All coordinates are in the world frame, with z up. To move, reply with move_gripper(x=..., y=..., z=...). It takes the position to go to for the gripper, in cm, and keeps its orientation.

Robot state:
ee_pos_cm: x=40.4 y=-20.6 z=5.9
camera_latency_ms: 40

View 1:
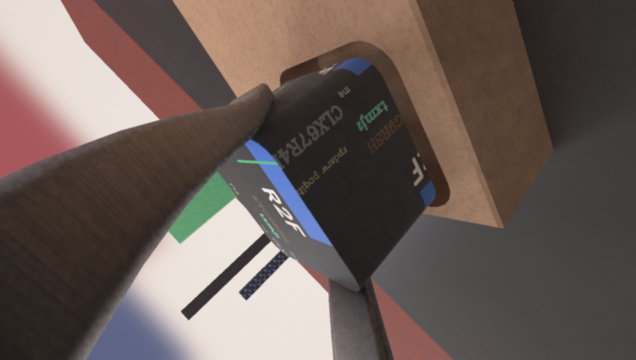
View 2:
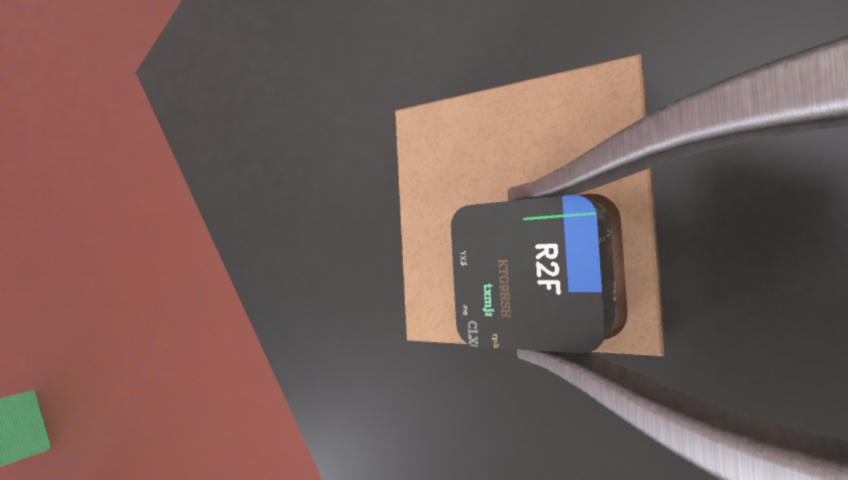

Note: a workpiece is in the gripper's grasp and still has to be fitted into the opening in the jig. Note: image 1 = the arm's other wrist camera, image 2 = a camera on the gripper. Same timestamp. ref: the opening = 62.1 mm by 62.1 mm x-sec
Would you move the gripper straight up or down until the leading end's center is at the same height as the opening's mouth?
move_gripper(x=40.4, y=-20.6, z=5.7)
